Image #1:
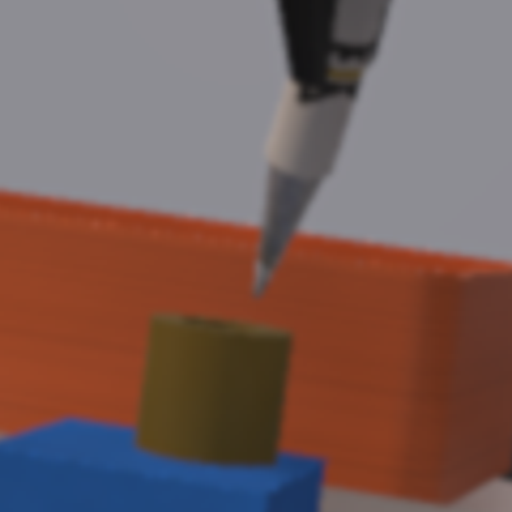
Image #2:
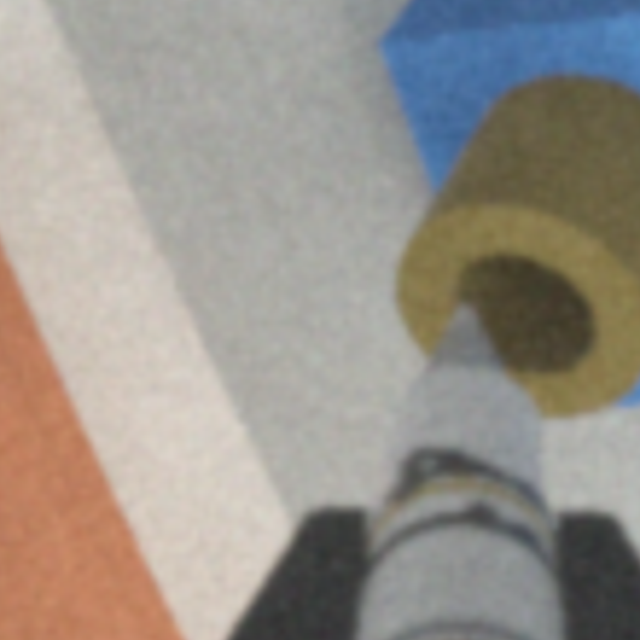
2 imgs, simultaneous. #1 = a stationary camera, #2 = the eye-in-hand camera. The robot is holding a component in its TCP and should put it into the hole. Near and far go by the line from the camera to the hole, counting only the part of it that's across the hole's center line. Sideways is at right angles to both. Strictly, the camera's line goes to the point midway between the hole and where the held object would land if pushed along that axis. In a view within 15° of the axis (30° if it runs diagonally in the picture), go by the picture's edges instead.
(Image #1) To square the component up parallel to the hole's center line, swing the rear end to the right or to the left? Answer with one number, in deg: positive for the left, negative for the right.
8.7
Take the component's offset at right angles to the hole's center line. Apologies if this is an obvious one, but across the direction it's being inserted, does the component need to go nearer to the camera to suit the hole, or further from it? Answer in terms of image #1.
nearer
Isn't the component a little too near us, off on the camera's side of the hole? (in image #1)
No
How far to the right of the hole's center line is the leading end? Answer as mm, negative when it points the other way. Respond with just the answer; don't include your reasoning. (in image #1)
6.5
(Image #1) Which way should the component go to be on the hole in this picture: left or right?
left
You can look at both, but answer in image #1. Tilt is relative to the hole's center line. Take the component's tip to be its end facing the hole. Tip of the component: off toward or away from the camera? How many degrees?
Away, 26.8°
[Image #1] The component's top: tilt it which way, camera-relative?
Away from the camera.
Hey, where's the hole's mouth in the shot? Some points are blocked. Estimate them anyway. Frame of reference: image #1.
(222, 324)
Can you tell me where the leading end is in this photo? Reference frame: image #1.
(256, 296)
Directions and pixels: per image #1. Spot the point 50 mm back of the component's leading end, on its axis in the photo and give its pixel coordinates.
(320, 92)
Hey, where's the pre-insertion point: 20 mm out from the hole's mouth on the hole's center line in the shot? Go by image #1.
(234, 230)
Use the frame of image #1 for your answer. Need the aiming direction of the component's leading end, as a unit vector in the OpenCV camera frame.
[-0.26, 0.89, 0.38]
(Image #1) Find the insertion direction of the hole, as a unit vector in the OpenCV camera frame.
[-0.13, 0.99, -0.08]
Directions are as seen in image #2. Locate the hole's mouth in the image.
(521, 316)
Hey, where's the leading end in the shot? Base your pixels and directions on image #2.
(464, 311)
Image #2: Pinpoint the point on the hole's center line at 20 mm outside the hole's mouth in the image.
(462, 436)
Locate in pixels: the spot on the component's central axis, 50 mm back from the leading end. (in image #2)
(462, 521)
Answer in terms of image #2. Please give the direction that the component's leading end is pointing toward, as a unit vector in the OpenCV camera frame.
[-0.03, -0.21, 0.98]
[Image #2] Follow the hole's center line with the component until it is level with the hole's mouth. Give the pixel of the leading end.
(485, 274)
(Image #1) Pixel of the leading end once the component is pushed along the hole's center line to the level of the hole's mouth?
(252, 328)
